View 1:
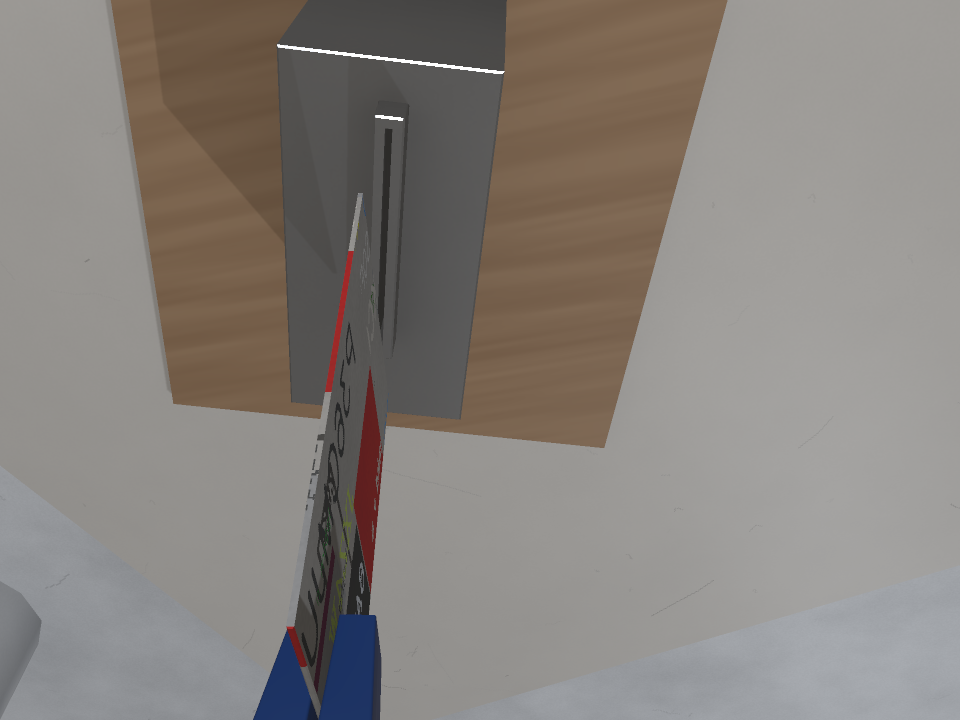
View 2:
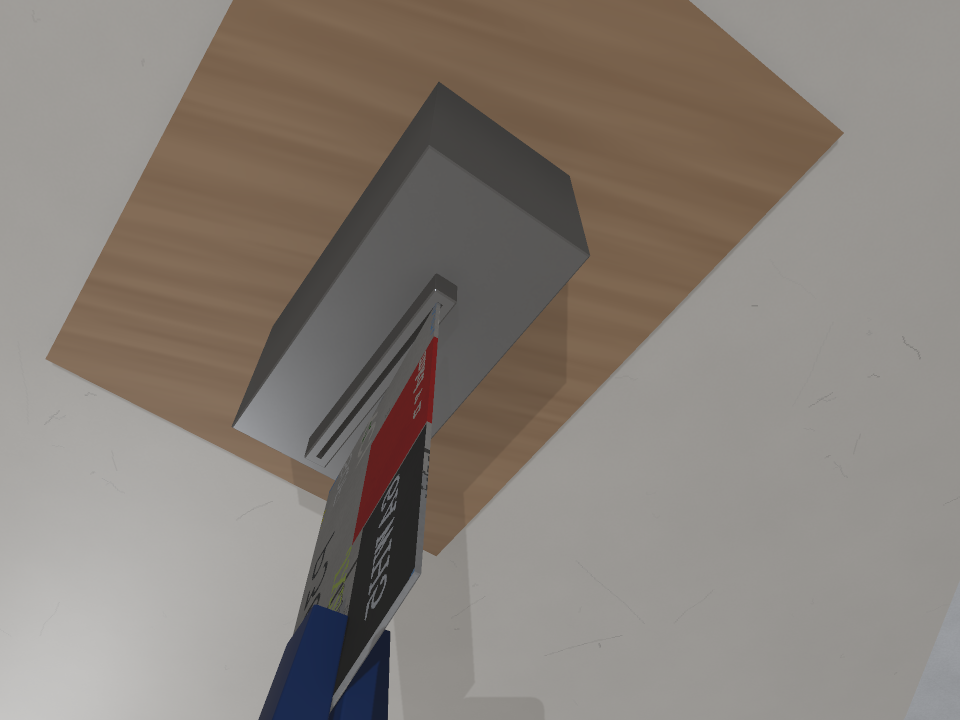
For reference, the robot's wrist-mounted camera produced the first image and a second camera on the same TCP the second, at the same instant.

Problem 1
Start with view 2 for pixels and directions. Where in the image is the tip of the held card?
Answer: (382, 401)
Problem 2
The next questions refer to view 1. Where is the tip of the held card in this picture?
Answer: (375, 305)
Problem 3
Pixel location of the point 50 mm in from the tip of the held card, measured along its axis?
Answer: (351, 505)
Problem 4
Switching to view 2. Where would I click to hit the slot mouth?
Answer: (375, 385)
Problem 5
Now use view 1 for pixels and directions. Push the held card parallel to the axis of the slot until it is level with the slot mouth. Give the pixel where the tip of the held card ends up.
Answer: (383, 271)
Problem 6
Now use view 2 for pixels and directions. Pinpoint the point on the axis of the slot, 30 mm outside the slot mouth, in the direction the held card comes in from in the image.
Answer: (360, 466)
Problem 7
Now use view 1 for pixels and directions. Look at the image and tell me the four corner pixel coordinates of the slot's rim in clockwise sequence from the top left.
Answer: (384, 132), (392, 133), (382, 348), (376, 347)
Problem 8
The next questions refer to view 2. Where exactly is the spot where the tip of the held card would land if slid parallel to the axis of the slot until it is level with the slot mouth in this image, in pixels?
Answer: (387, 369)
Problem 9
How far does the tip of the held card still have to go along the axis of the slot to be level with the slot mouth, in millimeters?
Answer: 13.0 mm
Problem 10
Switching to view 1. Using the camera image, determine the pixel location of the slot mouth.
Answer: (383, 250)
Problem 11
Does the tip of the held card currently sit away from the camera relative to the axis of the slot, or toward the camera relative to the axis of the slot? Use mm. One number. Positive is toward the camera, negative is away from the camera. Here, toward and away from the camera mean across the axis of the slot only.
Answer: -5.3
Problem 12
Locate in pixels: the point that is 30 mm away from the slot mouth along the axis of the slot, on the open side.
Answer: (363, 332)
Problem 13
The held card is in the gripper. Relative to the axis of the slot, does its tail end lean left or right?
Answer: Right
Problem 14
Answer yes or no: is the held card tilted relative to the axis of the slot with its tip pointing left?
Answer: Yes
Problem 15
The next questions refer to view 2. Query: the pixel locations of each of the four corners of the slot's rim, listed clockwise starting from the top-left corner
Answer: (435, 304), (440, 308), (322, 456), (317, 454)
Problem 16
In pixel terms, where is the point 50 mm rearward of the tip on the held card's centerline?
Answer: (355, 543)
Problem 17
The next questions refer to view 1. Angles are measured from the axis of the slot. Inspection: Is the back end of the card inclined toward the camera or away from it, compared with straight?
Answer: The back end is inclined 5° away from the camera.
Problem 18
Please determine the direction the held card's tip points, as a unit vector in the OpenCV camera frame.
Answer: [-0.01, -0.70, 0.72]
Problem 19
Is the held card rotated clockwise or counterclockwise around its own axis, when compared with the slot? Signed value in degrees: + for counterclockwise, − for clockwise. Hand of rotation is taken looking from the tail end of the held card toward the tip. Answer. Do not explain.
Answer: +7
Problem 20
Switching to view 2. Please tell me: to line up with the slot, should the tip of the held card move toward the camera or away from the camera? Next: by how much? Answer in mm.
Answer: Away, 4.9 mm
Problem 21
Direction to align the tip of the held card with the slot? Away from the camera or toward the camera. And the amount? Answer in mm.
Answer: Away, 4.9 mm
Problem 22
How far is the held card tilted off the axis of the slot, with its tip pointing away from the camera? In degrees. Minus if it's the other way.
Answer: +7
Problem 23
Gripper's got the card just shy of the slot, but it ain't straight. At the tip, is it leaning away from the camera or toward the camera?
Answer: Away
